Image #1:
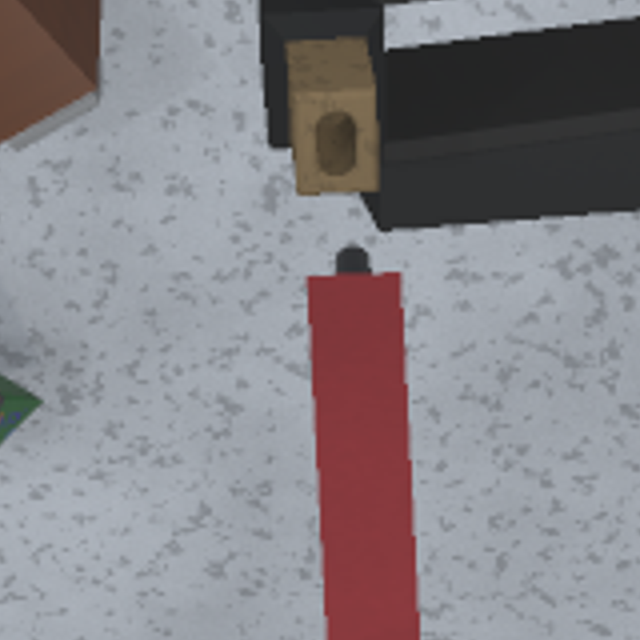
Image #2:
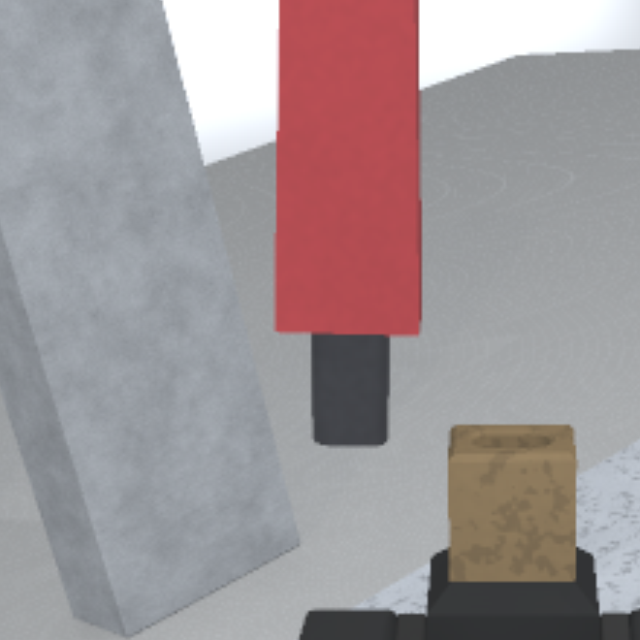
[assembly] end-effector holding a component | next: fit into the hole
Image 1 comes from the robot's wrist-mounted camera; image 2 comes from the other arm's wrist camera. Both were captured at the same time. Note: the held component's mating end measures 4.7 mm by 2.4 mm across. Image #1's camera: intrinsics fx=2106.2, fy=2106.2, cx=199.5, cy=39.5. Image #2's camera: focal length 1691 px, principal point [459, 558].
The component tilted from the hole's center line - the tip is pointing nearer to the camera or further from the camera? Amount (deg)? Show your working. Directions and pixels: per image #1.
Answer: If it were straight, the component would be seen about 32° from end-on
It's seen about 29° from end-on
Its rear end leans 32 - 29 = 3° nearer to the camera, so its tip points further from the camera
Answer: further, 3 degrees

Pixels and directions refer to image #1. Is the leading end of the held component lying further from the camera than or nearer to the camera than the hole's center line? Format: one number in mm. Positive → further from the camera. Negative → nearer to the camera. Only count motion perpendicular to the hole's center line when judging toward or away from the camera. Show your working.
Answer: Image #1: tip at [353, 274], hole at [336, 146]
Image #2: tip at [350, 440], hole at [511, 438]
Let g be the gap along the axis, d the offset away from image #1's camera, and s the offset to the right in image #1
s ≈ -0.3 mm
In image #1 it looks 8.9 mm out along the axis: 0.47 g + 0.88 d = 8.9
In image #2 it looks -0.1 mm out along the axis: 0.93 g - 0.04 d - 0.37 s = -0.1
Solving: g = 0.2 mm, d = 10.0 mm
Answer: +10.0

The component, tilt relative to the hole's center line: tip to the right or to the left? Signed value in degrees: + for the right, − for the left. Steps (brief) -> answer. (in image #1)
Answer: Tip at [353, 274]
30 mm back along its center line: [367, 536]
If it were straight, that would be at [398, 553]
The difference has a component of 28.0 px to the left
At about 17.84 px/mm, that's 28.0 / 17.84 = 1.6 mm
Its rear end leans asin(1.6 / 30) = 3° that way, so its tip points to the right
Answer: +3
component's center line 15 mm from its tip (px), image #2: [350, 195]
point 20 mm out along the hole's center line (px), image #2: [510, 110]
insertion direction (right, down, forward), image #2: [0.02, 0.90, 0.44]
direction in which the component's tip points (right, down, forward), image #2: [-0.02, 0.92, 0.38]
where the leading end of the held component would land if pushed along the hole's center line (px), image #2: [350, 444]
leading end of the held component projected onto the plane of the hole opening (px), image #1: [353, 271]
